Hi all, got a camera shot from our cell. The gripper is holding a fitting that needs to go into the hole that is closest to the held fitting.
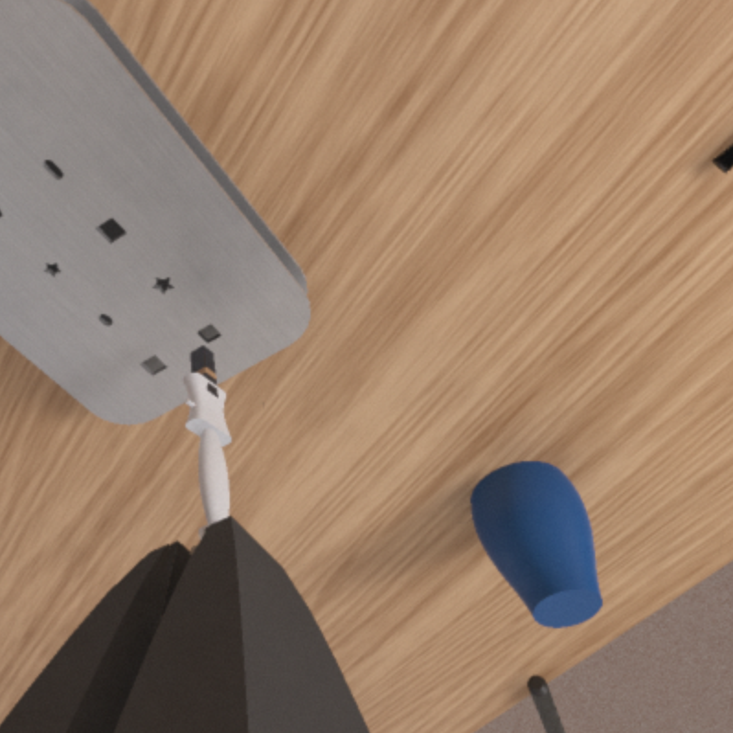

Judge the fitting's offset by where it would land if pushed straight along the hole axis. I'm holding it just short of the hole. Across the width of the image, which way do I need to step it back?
To the right.

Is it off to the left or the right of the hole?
left

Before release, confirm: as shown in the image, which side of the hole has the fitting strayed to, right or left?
Left

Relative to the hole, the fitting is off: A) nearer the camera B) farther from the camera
A

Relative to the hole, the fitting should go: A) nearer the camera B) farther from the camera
B

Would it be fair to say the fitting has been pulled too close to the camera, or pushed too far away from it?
pulled

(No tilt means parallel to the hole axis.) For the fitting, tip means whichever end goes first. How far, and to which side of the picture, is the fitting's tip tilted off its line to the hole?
8° to the left

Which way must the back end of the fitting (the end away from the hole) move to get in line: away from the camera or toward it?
Toward it

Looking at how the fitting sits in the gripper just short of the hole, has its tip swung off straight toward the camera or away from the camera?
Its tip has swung 9° toward the camera.

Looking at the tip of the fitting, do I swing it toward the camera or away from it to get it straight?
Away
